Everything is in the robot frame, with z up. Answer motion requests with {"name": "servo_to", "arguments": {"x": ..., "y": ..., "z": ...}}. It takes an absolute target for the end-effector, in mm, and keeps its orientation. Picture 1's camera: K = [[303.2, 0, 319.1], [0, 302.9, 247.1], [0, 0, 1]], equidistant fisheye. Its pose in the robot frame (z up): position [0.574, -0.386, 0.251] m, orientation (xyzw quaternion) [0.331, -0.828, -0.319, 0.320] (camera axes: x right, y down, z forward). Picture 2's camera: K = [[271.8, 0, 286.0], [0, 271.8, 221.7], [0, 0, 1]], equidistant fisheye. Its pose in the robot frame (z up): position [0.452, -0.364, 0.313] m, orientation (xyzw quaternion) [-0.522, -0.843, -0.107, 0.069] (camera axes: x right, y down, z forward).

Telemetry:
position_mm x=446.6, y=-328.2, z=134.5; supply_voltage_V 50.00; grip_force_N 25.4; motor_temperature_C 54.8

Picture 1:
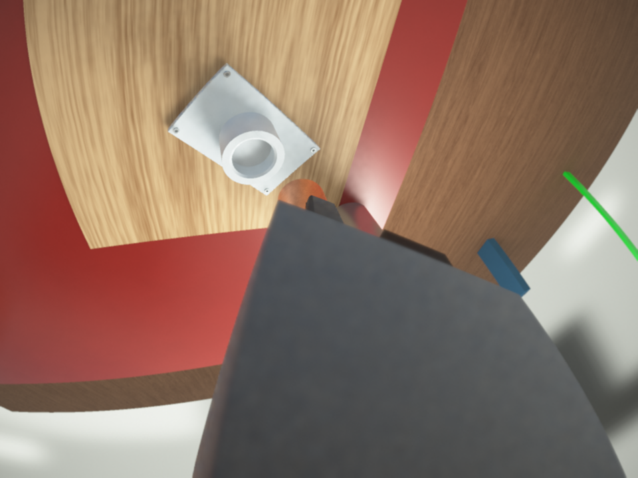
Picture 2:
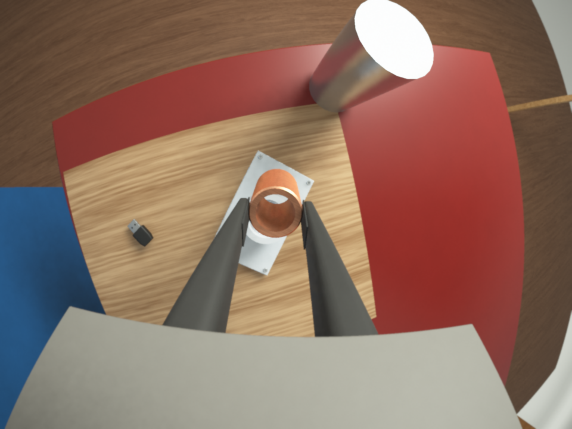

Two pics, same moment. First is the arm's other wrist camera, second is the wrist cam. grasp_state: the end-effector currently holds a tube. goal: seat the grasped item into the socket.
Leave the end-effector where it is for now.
{"name": "servo_to", "arguments": {"x": 446.6, "y": -328.2, "z": 134.5}}
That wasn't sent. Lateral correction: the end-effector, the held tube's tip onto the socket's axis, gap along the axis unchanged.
{"name": "servo_to", "arguments": {"x": 473.0, "y": -315.7, "z": 134.5}}
